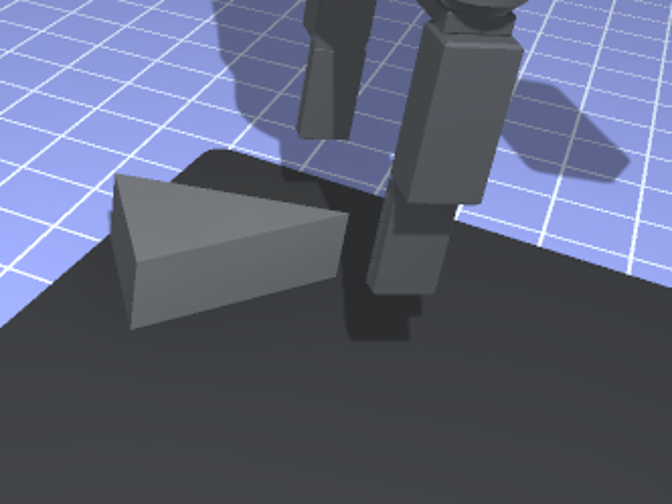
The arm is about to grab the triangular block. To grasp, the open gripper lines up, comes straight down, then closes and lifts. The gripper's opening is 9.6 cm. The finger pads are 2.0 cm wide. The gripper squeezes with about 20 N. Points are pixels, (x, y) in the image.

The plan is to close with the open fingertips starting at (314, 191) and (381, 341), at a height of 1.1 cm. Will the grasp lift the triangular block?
Yes
